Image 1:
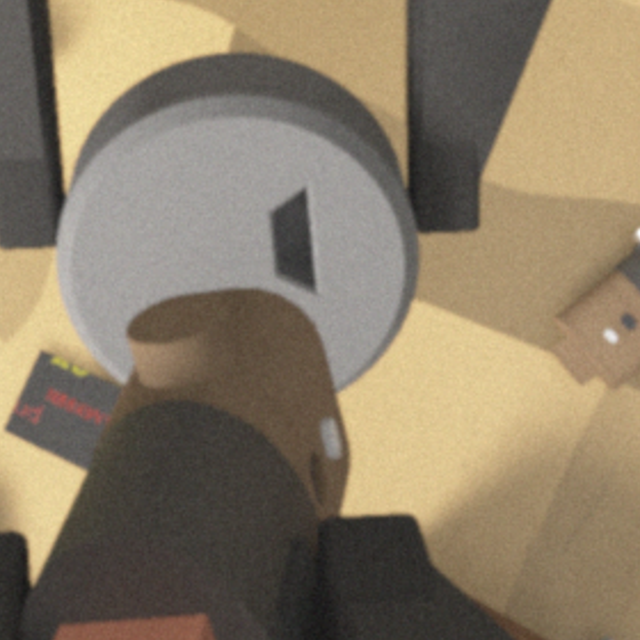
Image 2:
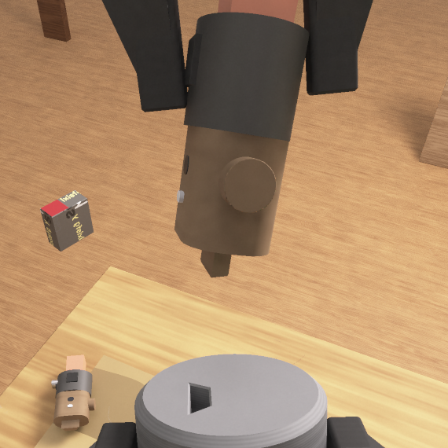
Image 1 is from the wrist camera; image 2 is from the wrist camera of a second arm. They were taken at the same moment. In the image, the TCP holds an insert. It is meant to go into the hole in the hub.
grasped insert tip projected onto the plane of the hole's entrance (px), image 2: x=219, y=396

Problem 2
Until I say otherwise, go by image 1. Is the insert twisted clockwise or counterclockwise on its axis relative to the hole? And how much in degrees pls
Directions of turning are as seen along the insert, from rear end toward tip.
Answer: 9° counterclockwise

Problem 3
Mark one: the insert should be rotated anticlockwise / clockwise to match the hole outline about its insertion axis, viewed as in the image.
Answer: clockwise
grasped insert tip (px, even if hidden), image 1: x=260, y=370
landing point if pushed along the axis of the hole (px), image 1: x=256, y=244
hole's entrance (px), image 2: x=199, y=396
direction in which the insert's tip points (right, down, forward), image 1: [0.21, -0.37, 0.90]
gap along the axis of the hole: 26.8 mm
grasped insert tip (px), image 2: x=214, y=270
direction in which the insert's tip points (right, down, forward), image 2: [-0.15, 0.95, 0.27]
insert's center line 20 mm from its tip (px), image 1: x=220, y=495
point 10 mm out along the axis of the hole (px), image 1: x=297, y=284
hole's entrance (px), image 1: x=293, y=242

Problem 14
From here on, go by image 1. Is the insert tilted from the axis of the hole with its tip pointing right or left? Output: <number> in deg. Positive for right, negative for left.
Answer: +11

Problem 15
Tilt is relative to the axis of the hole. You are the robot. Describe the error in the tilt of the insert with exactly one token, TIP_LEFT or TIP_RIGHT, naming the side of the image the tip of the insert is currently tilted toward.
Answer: TIP_RIGHT
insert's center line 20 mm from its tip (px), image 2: x=231, y=165
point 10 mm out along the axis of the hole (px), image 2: x=197, y=351
